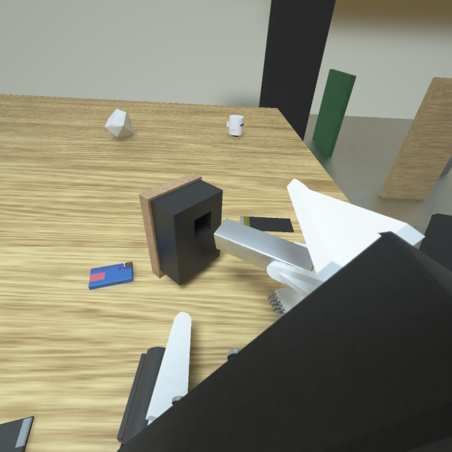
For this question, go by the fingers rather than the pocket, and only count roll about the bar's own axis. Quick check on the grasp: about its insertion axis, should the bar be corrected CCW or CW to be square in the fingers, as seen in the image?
CW

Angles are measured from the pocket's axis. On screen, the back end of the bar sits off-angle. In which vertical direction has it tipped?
Up

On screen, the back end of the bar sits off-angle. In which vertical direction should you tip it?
Down

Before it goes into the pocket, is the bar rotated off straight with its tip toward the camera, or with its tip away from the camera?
It's rotated with its tip toward the camera.

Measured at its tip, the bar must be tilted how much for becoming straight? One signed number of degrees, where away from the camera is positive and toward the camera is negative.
+5.9°

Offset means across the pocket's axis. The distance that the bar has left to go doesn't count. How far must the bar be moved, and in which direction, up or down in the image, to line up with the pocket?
1.5 mm down

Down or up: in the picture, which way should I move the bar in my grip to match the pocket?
down

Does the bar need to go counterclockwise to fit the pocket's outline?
No

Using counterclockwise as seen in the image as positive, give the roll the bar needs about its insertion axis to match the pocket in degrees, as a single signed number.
-13.3

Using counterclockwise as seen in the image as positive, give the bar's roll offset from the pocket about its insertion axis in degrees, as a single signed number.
13.3

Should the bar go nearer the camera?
No
